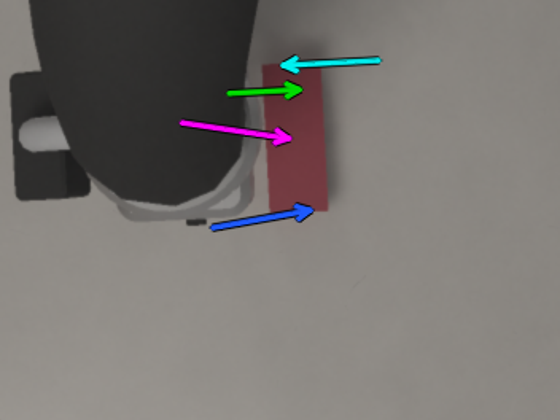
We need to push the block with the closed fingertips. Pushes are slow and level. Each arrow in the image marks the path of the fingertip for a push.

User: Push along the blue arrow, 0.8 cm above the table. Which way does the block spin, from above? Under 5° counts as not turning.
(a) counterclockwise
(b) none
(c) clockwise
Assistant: a
